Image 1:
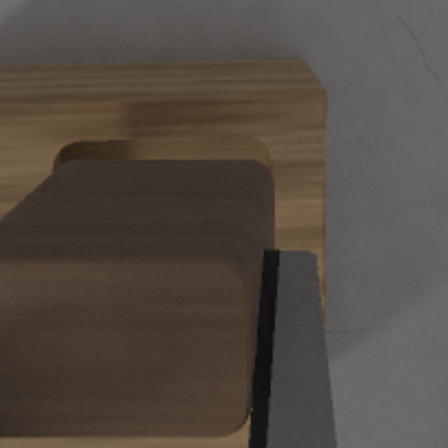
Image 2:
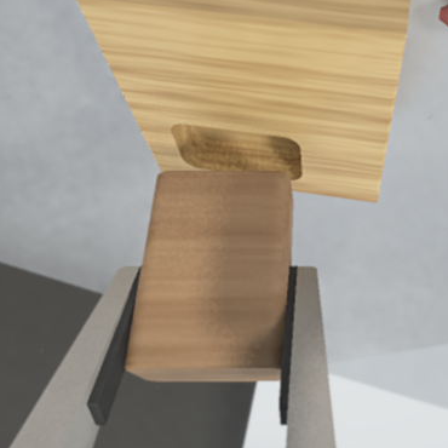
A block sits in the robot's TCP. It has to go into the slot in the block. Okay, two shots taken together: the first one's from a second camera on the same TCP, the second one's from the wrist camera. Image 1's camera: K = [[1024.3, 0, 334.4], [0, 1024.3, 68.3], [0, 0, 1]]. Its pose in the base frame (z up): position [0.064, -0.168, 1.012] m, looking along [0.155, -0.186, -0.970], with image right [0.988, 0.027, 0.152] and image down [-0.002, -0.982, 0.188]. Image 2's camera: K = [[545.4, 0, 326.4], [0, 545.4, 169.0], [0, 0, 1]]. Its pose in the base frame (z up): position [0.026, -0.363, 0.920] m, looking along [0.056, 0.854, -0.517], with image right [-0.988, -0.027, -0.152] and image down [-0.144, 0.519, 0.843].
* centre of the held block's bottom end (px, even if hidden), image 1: (165, 224)
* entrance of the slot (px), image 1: (164, 203)
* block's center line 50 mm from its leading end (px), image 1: (95, 349)
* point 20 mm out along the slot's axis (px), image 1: (163, 243)
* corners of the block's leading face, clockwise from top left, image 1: (55, 161), (271, 161), (272, 286), (60, 286)
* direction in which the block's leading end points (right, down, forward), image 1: [0.00, -0.14, 0.99]
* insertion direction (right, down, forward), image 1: [-0.15, -0.19, 0.97]
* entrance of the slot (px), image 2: (238, 153)
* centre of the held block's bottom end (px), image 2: (228, 188)
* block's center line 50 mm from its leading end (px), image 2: (210, 373)
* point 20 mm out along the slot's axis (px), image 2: (221, 213)
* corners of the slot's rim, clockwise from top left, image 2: (166, 121), (300, 138), (303, 182), (185, 166)
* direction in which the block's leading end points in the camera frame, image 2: [0.00, -0.88, 0.48]
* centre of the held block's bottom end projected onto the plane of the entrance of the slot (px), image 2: (238, 154)
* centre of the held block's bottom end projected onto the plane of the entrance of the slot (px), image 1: (165, 202)

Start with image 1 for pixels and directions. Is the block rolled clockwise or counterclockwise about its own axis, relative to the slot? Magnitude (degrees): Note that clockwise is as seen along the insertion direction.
0°

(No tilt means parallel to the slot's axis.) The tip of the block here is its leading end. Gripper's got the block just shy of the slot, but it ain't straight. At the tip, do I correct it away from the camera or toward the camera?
Toward

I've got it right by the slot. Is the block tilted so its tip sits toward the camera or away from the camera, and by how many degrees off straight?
Tip away from the camera, 2°

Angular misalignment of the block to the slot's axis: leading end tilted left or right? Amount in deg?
right, 9°

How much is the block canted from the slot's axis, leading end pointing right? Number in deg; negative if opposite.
+9

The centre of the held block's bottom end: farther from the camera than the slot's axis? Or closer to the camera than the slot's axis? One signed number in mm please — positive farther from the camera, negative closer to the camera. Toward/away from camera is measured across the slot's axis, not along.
-0.2

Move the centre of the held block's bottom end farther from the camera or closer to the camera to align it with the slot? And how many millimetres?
farther, 0.2 mm
